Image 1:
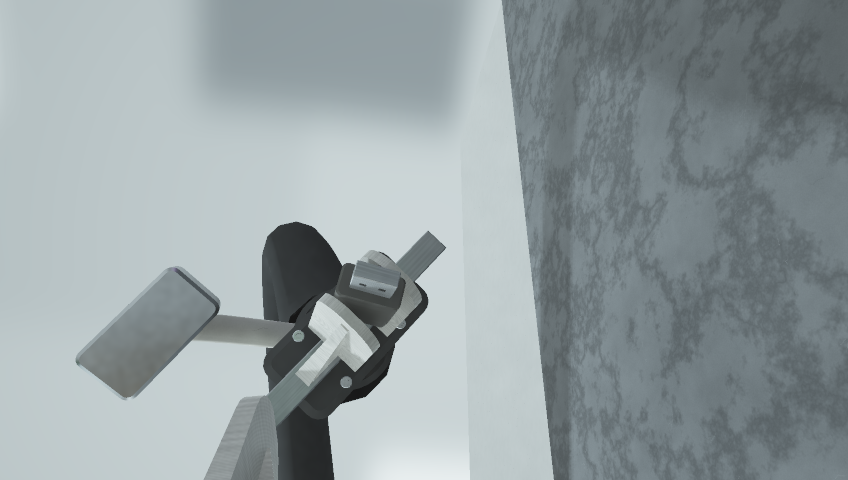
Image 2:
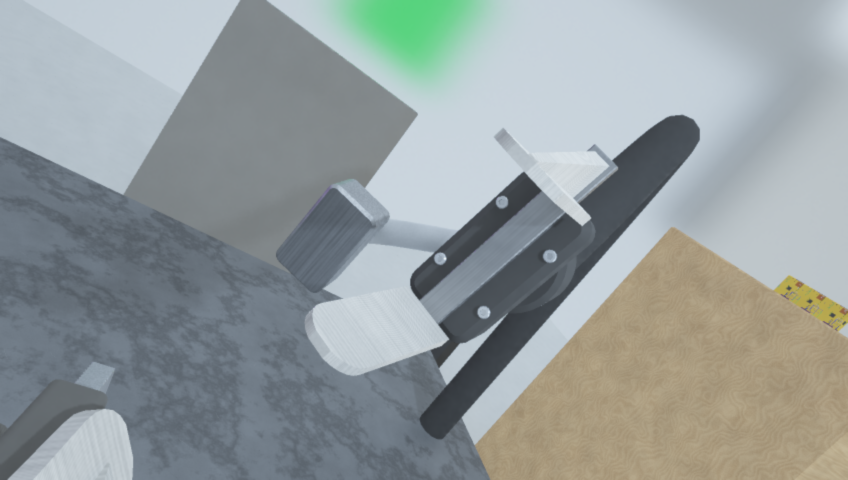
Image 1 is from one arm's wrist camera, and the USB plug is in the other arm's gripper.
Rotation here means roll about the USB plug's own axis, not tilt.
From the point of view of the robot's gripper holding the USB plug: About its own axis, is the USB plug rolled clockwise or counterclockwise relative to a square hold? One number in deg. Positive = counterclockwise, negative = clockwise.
-29

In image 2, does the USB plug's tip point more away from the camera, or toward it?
away

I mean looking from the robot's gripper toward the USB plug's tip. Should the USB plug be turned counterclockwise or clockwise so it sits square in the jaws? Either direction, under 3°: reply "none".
counterclockwise

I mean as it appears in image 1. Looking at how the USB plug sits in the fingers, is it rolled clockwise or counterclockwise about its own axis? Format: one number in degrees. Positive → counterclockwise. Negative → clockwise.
+29
